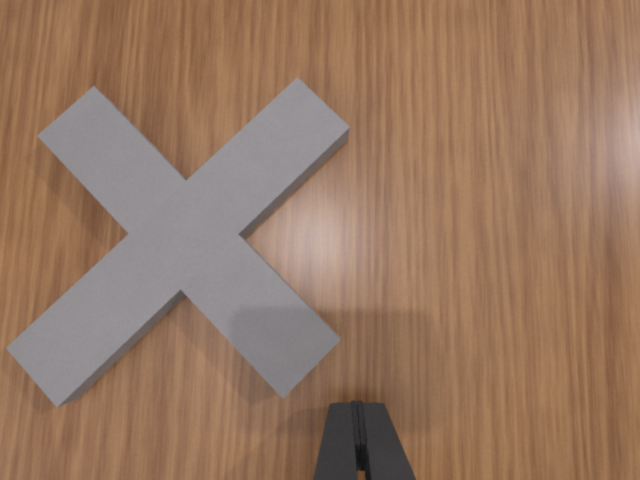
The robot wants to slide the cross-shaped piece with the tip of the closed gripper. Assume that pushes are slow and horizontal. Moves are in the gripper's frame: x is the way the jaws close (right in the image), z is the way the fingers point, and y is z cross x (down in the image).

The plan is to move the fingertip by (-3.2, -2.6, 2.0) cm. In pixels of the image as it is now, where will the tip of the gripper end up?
(258, 311)

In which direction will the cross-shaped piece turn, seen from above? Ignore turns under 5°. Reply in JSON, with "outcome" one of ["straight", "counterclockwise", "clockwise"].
{"outcome": "straight"}
